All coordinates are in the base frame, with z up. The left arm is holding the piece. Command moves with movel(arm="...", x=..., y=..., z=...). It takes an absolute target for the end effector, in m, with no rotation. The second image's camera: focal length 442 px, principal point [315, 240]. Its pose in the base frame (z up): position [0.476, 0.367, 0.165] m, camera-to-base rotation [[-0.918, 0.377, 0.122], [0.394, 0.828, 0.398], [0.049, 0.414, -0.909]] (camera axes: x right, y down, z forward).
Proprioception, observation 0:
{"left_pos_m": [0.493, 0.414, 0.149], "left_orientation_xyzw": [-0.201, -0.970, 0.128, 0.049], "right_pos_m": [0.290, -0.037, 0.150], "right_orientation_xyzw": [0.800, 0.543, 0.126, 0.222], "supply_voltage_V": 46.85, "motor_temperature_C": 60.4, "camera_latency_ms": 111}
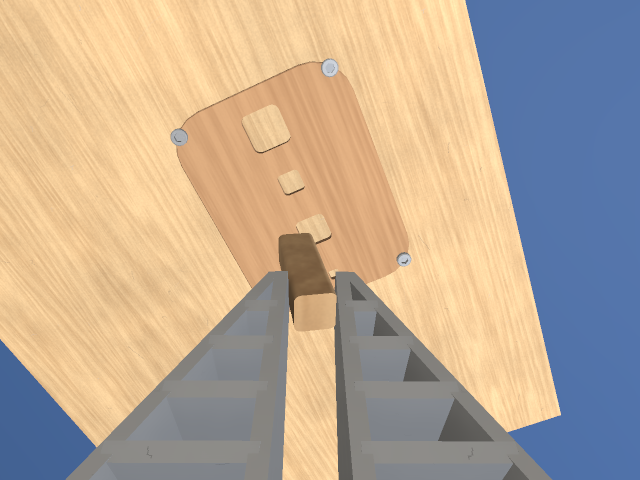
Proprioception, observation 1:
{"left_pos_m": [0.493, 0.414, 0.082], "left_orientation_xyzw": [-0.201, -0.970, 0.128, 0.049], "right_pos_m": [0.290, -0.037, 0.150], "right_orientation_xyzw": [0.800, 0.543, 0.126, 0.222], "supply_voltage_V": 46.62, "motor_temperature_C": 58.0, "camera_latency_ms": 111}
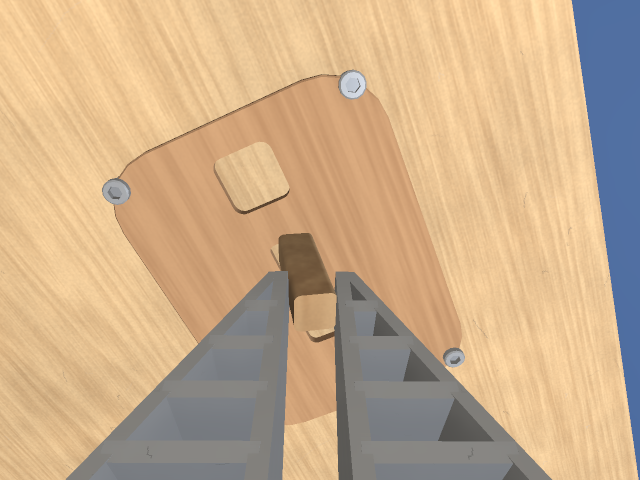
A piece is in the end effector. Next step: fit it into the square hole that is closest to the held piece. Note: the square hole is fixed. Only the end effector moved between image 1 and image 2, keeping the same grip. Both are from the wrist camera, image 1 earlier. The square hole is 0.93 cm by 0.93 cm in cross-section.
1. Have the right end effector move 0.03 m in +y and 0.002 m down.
movel(arm="right", x=0.290, y=-0.007, z=0.148)
